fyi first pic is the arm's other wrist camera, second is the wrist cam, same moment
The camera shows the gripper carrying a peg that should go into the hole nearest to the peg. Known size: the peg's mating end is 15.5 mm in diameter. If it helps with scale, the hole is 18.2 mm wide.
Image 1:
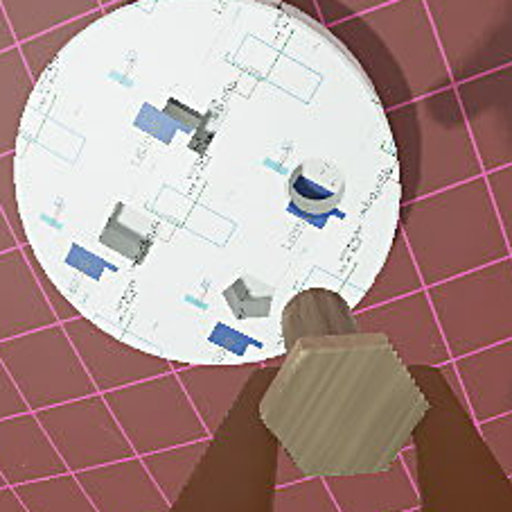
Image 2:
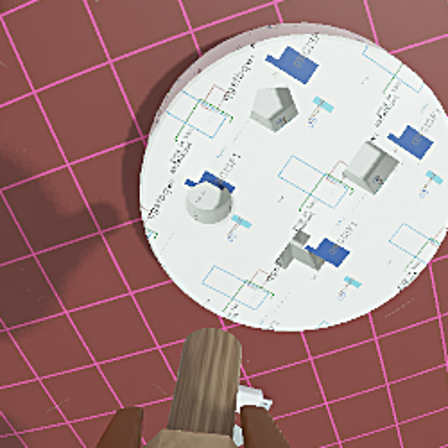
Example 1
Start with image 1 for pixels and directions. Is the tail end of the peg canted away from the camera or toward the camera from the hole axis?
Toward
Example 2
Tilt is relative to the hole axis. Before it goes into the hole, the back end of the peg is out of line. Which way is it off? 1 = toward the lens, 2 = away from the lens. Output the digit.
1
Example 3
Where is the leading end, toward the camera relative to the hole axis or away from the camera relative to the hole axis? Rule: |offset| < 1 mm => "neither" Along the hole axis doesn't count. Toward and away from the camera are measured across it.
neither
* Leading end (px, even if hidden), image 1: (315, 318)
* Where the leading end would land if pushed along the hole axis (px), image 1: (316, 188)
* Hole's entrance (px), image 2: (209, 204)
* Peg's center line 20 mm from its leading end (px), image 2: (204, 401)
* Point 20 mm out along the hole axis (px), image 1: (316, 210)
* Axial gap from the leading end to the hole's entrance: 85 mm
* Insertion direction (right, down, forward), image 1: [-0.04, -0.22, 0.98]
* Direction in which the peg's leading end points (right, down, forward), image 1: [-0.16, -0.09, 0.98]
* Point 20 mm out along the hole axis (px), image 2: (209, 229)
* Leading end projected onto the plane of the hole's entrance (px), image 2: (209, 204)
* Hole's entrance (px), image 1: (316, 188)
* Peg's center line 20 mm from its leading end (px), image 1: (327, 355)
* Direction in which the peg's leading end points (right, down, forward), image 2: [0.12, -0.52, 0.85]
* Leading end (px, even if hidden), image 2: (213, 343)
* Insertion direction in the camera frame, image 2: [0.00, -0.42, 0.91]
